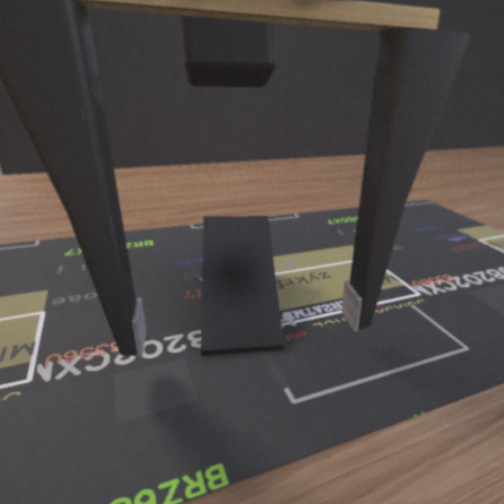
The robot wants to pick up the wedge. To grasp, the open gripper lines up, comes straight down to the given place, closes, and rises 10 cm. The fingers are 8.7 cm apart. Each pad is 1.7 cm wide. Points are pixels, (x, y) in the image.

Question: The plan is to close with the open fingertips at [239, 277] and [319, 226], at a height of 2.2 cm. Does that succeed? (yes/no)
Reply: no
